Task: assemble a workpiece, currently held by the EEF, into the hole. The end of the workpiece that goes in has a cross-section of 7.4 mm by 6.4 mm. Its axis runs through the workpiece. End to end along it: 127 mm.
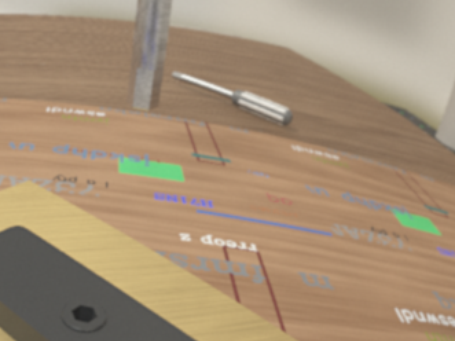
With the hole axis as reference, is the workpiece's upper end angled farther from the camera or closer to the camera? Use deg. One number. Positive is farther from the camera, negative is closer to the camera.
-1.9
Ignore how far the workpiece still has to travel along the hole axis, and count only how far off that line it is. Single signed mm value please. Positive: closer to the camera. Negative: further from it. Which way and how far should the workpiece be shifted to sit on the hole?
9
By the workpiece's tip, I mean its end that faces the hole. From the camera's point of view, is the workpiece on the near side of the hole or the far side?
The far side.
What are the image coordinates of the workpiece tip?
(142, 105)
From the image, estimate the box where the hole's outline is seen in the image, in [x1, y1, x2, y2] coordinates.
[71, 305, 96, 322]
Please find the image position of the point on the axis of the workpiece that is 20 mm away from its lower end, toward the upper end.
(152, 23)
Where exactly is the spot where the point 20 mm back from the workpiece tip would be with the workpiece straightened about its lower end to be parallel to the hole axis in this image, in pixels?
(154, 23)
